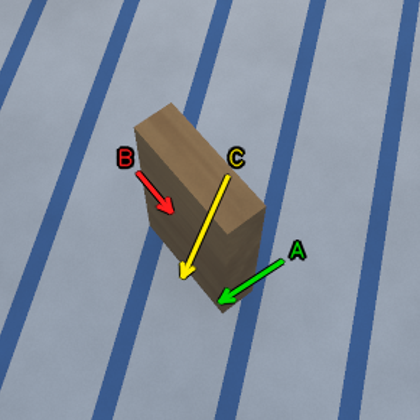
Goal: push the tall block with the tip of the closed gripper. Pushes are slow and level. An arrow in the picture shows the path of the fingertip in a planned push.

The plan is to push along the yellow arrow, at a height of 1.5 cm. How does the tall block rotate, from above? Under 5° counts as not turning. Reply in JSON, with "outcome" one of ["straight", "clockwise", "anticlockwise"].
{"outcome": "anticlockwise"}
